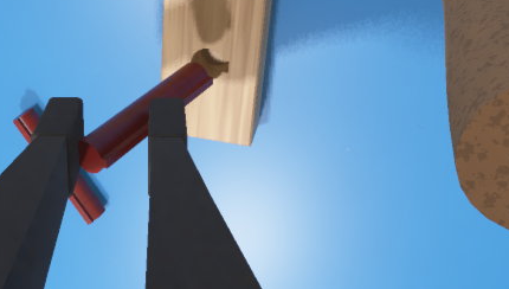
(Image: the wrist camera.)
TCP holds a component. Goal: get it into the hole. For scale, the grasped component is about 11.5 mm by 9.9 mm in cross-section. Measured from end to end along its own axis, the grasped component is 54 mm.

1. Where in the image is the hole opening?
[207, 64]
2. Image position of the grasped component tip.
[195, 76]
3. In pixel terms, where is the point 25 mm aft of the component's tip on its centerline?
[150, 110]
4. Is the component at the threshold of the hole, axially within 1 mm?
no
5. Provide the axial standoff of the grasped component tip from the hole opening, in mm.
13.7
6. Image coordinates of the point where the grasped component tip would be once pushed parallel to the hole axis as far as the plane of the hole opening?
[205, 61]
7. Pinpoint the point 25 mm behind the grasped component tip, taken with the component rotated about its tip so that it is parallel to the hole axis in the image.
[175, 107]
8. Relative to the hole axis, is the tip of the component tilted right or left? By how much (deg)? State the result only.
18.5° right
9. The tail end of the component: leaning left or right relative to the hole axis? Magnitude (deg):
18.5° left
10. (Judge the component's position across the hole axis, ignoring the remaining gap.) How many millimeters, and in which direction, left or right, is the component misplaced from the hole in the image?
0.8 mm, left
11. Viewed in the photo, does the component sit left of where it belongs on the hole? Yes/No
Yes
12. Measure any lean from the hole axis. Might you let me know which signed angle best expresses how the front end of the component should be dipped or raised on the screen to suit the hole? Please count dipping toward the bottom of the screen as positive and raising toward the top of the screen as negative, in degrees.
+5.8°
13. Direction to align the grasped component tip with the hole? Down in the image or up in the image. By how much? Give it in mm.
1.0 mm down
